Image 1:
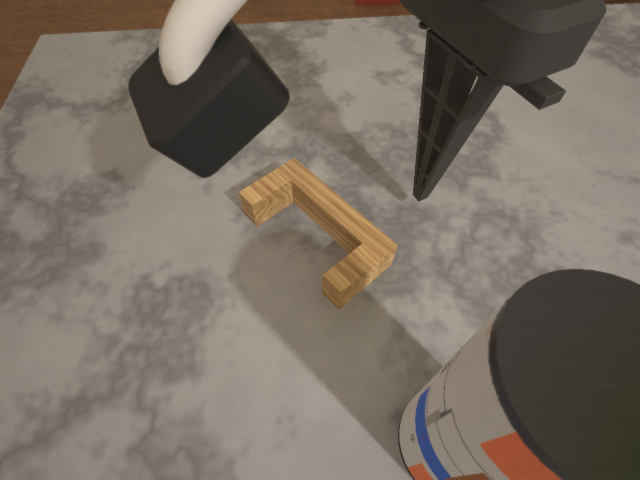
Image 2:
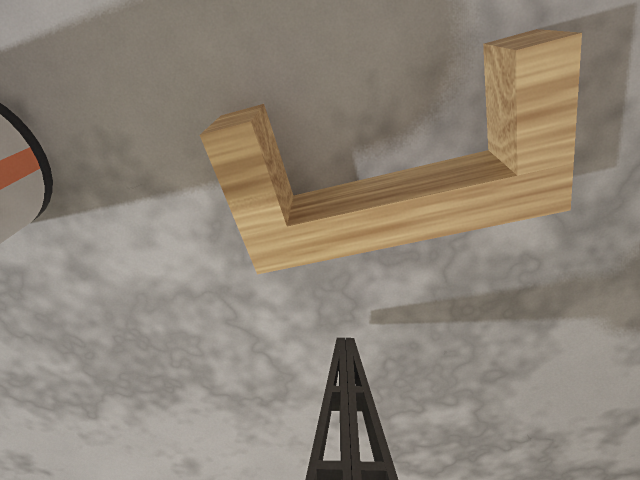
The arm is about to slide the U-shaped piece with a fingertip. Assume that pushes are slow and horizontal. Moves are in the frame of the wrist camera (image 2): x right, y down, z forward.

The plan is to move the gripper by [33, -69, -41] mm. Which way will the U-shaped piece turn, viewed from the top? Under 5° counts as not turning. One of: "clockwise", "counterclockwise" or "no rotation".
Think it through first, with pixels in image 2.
The push goes from [345, 344] to [464, 153].
In image 2, it goes mostly up.
The center of mass is at [390, 180].
The push's line passes right of the center of mass.
Pushing up, right of the center of mass, turns it counterclockwise.
Answer: counterclockwise

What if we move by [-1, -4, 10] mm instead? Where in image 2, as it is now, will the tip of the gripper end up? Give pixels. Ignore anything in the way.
[340, 329]

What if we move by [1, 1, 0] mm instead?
[348, 346]
